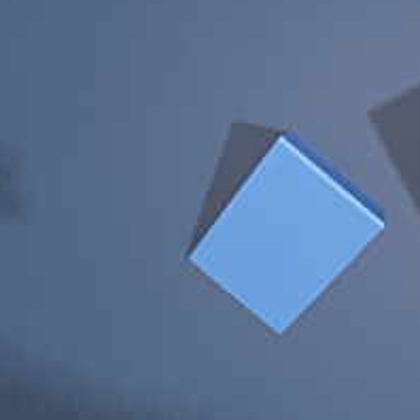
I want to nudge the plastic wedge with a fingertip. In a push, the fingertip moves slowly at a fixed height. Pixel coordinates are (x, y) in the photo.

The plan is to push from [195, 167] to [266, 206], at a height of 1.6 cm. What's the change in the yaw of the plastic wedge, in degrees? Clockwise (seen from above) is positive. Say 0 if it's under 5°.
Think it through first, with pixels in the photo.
In the photo, it goes mostly right.
The center of mass is at [297, 221].
The push's line passes through the center of mass.
Pushing right, through the center of mass, slides it with almost no turn.
Answer: 0
